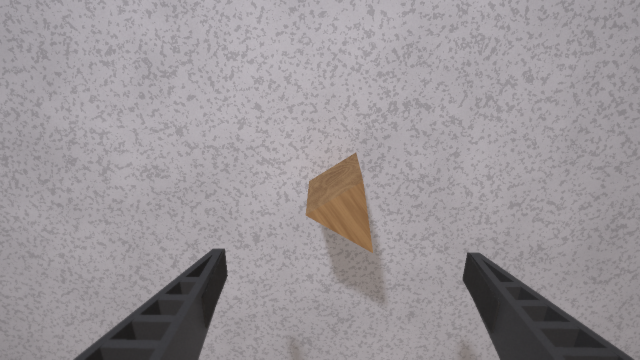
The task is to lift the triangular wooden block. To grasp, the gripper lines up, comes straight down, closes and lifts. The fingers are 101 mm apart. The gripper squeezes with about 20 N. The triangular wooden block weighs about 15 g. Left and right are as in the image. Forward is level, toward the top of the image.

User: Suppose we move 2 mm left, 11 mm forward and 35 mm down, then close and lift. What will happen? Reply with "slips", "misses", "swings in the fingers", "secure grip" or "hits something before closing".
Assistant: secure grip

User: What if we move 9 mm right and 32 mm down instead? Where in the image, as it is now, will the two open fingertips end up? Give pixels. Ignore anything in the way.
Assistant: [260, 224] and [461, 227]

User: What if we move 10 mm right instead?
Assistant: [250, 262] and [489, 266]
